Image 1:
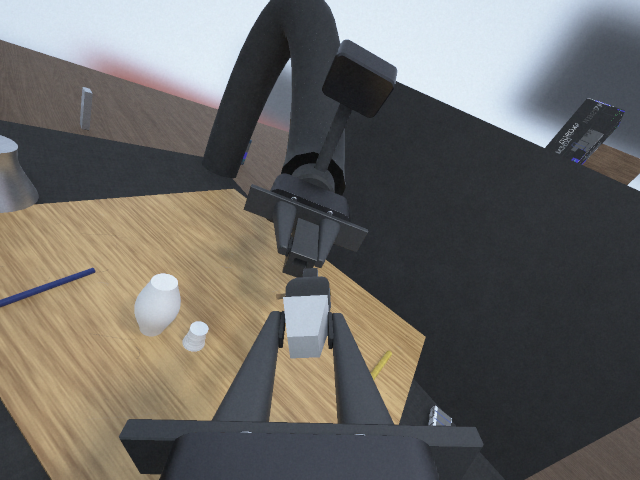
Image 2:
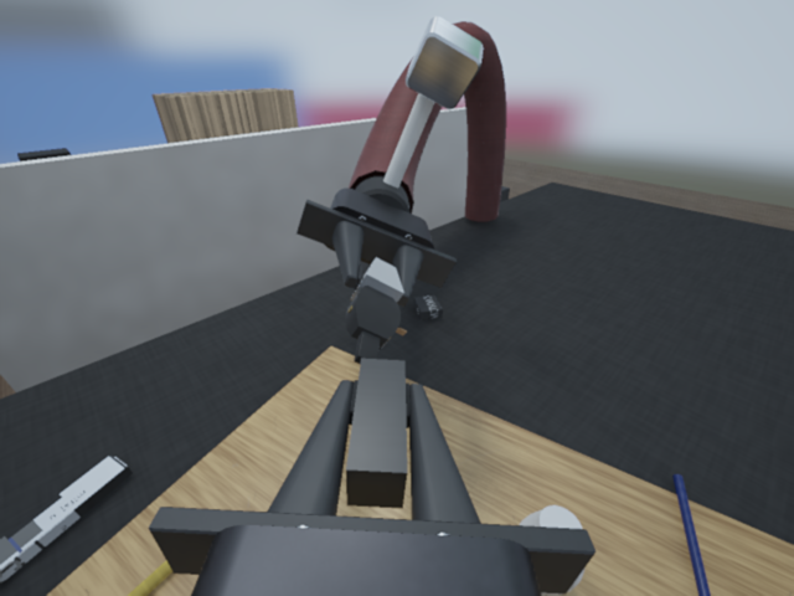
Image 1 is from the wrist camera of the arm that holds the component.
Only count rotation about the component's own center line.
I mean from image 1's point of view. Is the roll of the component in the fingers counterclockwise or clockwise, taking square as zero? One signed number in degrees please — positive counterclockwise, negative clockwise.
6.7
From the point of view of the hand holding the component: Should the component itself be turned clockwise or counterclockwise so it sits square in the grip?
Clockwise
